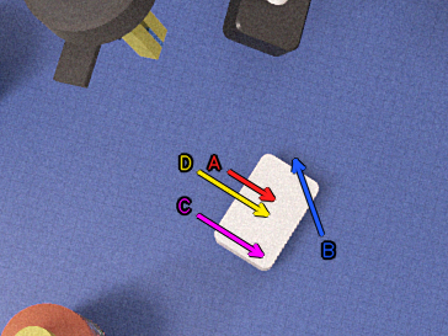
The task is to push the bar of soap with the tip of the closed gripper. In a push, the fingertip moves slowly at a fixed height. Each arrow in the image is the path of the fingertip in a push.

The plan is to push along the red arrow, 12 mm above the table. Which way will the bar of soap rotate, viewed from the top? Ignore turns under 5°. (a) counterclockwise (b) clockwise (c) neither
b
